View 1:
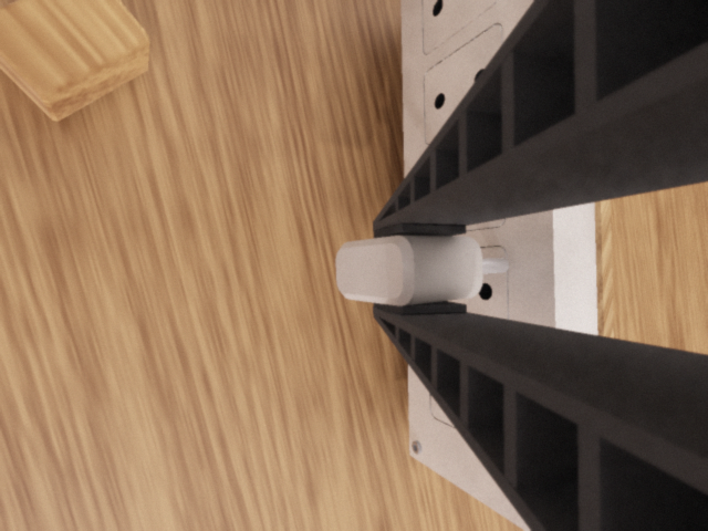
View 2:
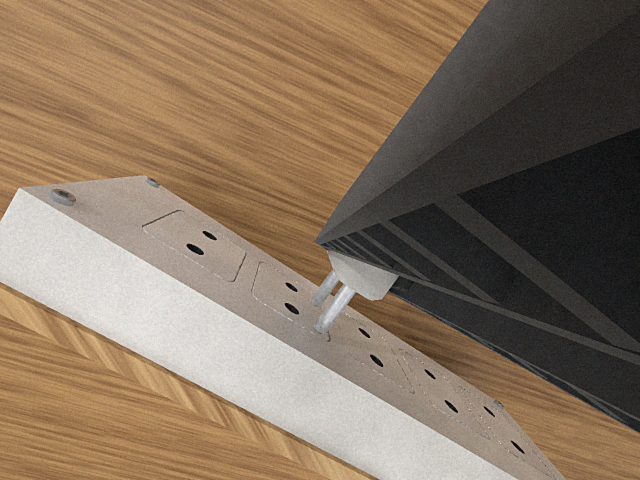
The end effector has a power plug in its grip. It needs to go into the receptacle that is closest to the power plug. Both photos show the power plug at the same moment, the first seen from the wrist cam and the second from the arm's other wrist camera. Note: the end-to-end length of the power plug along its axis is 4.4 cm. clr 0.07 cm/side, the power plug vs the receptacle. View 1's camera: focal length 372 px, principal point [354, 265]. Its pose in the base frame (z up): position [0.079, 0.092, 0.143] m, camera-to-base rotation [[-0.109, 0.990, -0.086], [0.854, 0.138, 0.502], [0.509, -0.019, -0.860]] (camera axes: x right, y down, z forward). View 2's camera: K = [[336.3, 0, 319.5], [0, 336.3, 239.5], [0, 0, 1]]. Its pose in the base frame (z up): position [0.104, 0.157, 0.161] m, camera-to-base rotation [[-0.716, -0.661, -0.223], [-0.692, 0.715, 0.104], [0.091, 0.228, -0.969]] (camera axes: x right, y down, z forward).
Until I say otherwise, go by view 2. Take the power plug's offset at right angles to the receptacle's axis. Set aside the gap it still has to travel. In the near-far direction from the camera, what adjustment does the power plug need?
Move it farther from the camera.
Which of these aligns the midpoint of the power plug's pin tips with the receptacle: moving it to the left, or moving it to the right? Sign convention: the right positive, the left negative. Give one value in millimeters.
-11
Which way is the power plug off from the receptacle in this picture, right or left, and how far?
Right, 11 mm
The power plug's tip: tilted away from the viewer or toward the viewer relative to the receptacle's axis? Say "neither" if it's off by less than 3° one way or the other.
neither
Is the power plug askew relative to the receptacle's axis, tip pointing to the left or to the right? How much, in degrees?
1.2° right
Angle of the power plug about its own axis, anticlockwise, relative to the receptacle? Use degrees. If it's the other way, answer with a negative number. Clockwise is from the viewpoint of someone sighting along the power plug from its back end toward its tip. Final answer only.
-0.5
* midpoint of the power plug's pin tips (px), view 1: [478, 265]
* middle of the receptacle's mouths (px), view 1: [463, 290]
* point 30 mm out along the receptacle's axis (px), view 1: [393, 294]
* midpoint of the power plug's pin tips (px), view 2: [316, 316]
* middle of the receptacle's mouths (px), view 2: [291, 297]
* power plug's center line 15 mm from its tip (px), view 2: [342, 279]
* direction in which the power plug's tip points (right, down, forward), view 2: [-0.56, 0.81, 0.15]
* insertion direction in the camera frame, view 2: [-0.58, 0.80, 0.14]
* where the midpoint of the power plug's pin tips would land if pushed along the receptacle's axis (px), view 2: [313, 320]
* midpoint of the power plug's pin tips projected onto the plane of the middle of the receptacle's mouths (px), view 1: [482, 265]
